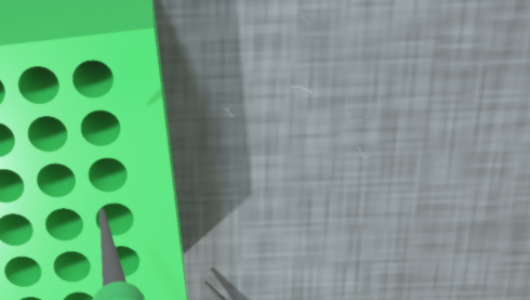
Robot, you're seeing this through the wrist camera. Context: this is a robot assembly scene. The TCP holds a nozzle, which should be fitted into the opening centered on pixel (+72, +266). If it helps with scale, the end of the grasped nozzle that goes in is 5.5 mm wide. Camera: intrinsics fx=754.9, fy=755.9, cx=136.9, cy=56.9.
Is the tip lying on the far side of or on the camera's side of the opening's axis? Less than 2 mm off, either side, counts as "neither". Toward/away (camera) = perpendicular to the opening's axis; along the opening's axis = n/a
camera's side

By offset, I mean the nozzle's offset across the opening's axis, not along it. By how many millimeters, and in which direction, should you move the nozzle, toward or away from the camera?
33.5 mm away from the camera

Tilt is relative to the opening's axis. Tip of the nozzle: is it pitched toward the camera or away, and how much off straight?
Toward, 3°

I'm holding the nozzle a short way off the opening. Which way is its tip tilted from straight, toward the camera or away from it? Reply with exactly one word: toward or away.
toward

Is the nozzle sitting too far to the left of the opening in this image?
No

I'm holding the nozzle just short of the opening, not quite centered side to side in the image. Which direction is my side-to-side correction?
Leftward.

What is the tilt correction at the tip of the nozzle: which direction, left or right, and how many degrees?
Right, 9°
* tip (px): x=101, y=210
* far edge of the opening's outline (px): x=70, y=282
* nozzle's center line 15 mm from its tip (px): x=109, y=253
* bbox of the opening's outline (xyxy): [53, 251, 90, 282]
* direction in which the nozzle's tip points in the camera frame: [-0.15, -0.42, 0.89]
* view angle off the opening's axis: 37°
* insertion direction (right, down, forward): [0.00, -0.36, 0.93]
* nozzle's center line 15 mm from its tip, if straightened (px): x=98, y=250
